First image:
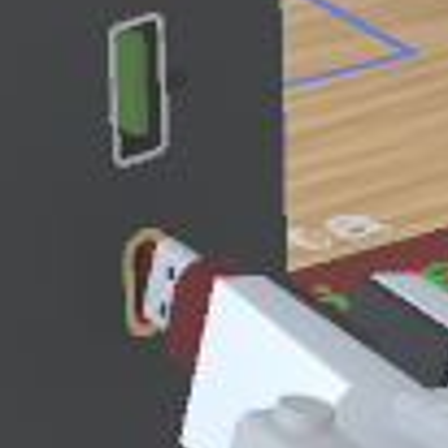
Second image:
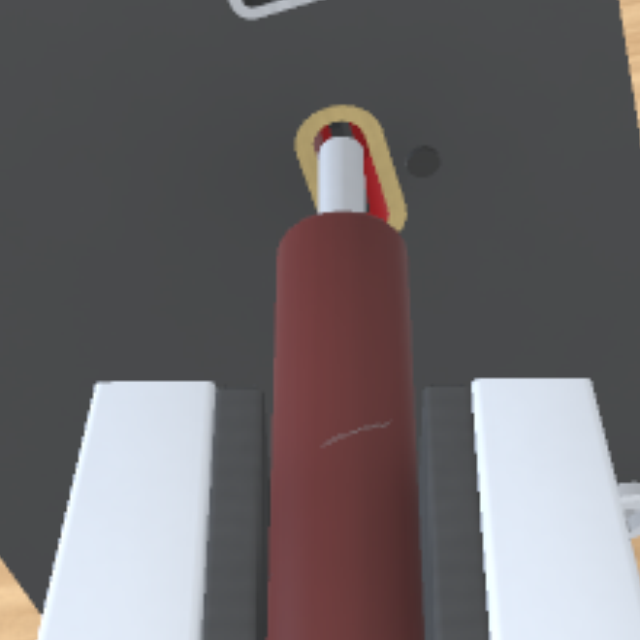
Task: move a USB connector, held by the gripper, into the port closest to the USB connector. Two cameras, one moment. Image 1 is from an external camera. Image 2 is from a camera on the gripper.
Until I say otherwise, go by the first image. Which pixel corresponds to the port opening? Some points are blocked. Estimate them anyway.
(146, 282)

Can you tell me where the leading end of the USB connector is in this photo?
(159, 277)

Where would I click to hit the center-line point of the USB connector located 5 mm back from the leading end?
(188, 298)

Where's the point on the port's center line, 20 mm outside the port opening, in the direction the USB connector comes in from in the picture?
(286, 353)

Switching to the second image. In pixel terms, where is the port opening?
(352, 180)

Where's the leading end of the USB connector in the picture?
(341, 189)

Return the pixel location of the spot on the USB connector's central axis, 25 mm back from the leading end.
(345, 543)

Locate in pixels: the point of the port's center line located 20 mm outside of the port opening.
(399, 424)

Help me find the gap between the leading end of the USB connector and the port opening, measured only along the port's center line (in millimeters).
3 mm

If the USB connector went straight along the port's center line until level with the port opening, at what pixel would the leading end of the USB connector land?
(336, 162)

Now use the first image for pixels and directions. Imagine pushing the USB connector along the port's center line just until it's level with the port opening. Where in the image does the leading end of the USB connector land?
(141, 268)

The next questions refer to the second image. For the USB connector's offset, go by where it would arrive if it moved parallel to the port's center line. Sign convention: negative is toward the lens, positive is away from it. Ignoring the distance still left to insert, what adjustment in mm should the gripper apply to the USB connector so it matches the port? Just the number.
2

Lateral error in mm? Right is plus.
-1 mm

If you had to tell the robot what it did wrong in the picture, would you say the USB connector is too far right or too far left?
I'd say it's too far left.

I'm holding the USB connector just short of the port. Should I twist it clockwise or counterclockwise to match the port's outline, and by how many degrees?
Counterclockwise, 14 degrees.

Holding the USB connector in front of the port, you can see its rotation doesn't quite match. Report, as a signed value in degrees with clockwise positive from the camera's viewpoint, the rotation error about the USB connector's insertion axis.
+14 degrees

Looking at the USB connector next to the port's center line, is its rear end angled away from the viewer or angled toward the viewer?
away

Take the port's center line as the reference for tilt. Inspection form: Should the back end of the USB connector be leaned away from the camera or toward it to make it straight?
The back end should be leaned 2° toward the camera.

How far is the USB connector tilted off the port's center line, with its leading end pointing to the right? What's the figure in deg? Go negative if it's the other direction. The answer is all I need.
+7

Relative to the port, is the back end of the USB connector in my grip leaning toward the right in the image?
No

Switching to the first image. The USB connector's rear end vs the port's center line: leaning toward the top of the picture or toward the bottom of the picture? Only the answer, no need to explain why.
down
